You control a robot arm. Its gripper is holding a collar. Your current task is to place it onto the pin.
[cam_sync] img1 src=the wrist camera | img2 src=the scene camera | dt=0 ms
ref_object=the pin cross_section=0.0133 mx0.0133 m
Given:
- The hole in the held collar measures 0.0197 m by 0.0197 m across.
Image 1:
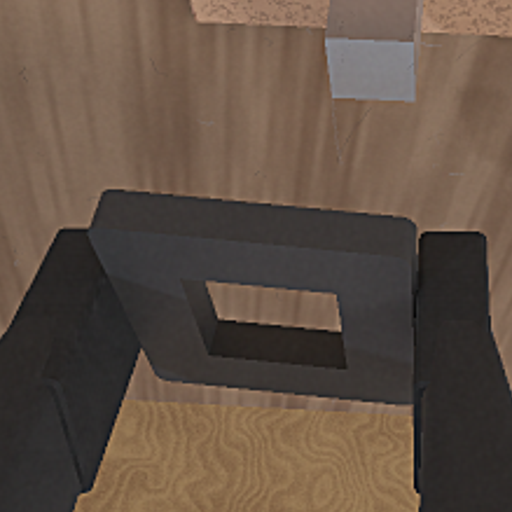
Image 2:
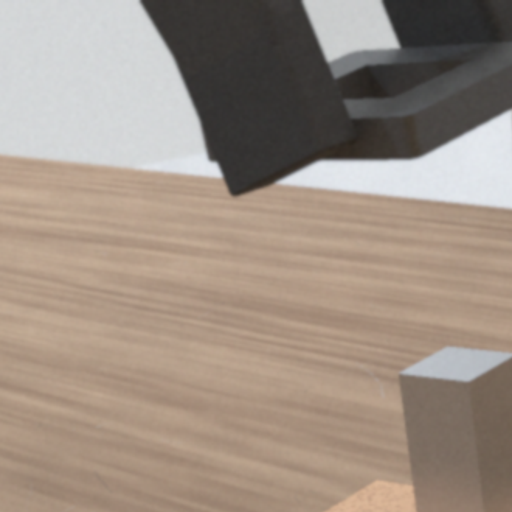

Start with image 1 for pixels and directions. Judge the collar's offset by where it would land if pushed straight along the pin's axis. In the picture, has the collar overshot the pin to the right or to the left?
It has overshot to the left.

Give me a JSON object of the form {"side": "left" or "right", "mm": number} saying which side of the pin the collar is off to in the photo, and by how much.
{"side": "left", "mm": 9.2}

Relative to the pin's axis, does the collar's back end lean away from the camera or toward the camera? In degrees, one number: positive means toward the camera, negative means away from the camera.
+1.5

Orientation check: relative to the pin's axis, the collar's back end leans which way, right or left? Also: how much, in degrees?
left, 3.7°

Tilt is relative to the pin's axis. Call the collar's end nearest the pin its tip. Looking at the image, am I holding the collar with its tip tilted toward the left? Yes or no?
No
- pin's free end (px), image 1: [371, 70]
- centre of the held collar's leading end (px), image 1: [277, 288]
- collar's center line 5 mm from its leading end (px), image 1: [269, 320]
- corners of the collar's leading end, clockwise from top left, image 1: [97, 185], [417, 216], [421, 371], [167, 345]
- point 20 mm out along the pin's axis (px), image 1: [359, 175]
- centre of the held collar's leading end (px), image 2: [387, 121]
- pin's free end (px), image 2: [457, 363]
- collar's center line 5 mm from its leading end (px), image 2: [380, 87]
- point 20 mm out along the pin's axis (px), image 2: [443, 238]
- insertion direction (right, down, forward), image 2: [0.13, 0.93, 0.35]
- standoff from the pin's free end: 40.0 mm
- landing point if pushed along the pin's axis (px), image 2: [419, 382]
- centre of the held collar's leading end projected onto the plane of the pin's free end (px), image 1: [311, 65]

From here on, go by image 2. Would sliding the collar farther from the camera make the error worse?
No

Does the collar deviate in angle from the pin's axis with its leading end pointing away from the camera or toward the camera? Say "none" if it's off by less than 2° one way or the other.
none
